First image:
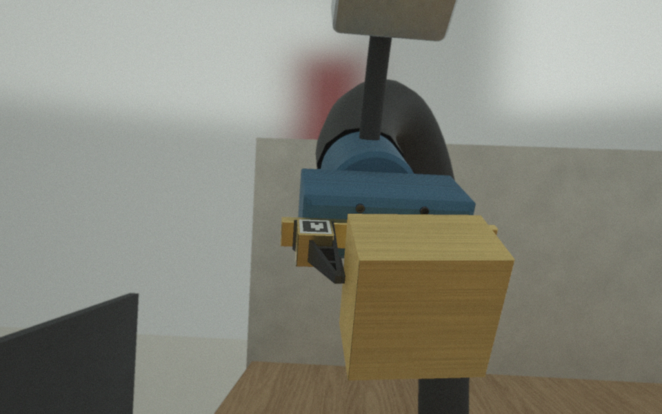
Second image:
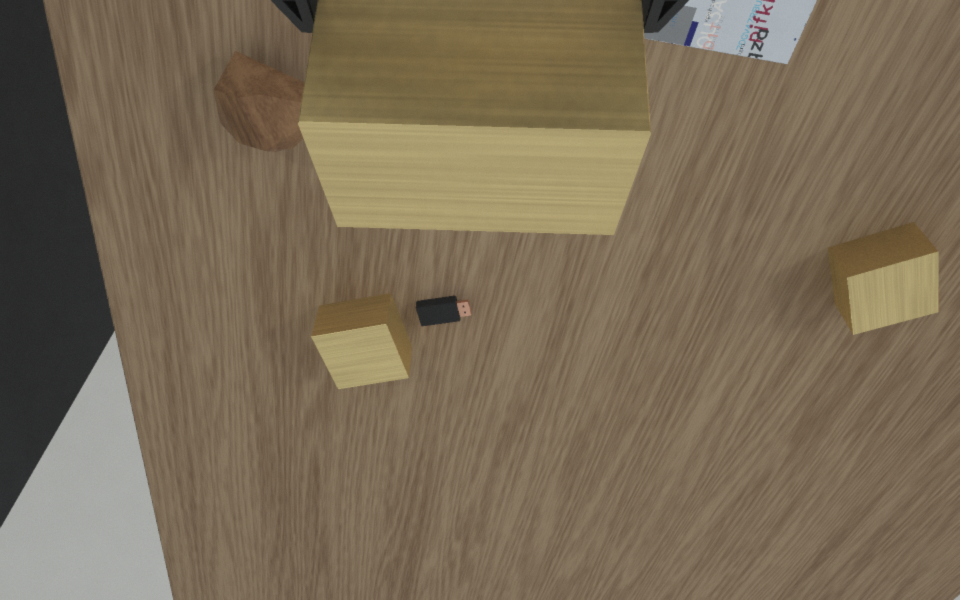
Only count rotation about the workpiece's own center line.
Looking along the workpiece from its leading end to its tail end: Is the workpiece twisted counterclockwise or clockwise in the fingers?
Counterclockwise
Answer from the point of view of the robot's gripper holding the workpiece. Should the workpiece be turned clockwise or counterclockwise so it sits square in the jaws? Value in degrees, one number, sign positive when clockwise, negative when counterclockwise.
-1.9
